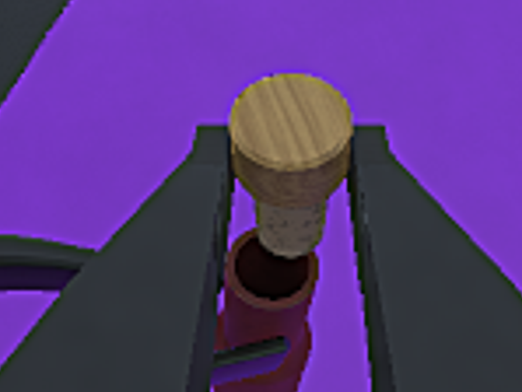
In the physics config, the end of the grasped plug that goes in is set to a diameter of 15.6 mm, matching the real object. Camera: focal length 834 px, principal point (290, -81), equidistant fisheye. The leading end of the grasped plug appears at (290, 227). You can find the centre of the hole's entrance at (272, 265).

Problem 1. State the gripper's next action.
Tilt the grasped plug's tail end 5 degrees to the right and 3 degrees nearer to the camera, pivoting on its tip. Move the grasped plug 2.6 mm to the left and 6.3 mm nearer to the camera. Then slide it straight in.
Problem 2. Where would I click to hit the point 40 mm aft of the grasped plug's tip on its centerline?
(290, 116)
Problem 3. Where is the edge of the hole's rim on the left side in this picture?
(234, 259)
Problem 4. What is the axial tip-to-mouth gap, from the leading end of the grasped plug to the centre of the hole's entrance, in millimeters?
7.7 mm
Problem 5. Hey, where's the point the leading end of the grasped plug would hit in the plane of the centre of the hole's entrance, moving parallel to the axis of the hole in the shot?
(288, 242)
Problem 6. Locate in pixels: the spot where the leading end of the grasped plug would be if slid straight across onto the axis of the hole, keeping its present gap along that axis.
(274, 251)
